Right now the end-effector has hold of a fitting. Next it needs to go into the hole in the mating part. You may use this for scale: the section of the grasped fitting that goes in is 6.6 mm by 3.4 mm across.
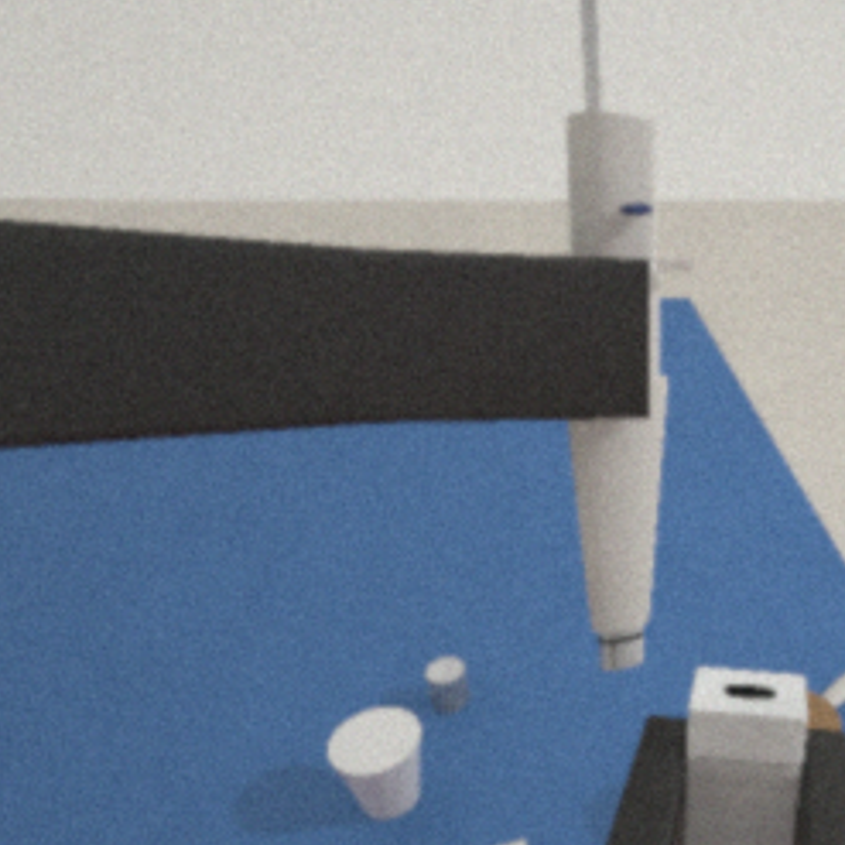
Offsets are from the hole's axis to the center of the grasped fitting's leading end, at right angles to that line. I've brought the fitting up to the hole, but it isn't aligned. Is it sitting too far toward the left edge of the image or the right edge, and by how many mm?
The left edge, 18 mm
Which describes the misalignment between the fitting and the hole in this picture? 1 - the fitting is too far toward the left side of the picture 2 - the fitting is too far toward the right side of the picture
1
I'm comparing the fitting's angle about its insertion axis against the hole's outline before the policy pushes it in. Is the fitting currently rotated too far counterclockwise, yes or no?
Yes.
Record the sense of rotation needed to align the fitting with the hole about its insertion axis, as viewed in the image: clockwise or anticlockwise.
clockwise
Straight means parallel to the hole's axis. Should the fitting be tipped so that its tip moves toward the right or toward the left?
Its tip should move toward the left.
